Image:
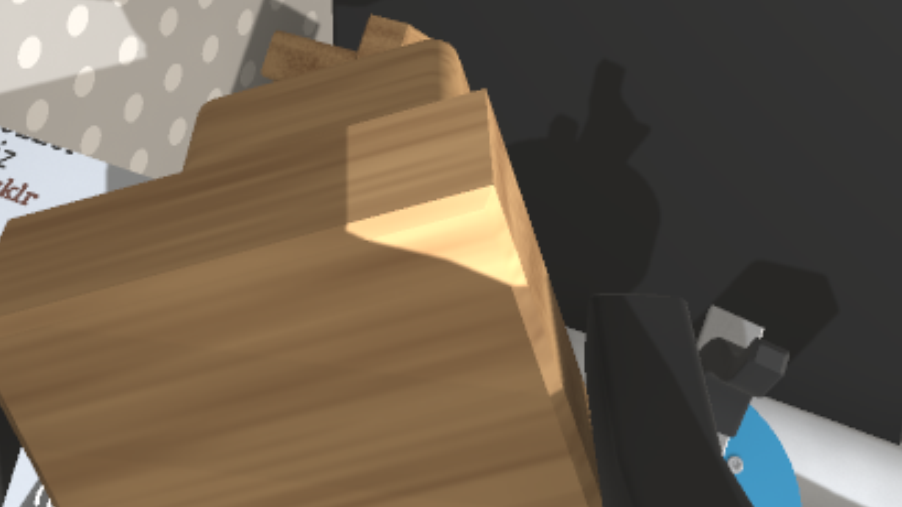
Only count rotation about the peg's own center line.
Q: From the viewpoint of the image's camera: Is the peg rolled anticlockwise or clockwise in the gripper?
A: Anticlockwise

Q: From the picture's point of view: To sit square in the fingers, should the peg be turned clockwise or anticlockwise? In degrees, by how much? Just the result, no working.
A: 19° clockwise

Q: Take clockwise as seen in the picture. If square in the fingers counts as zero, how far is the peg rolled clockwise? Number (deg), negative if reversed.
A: -19
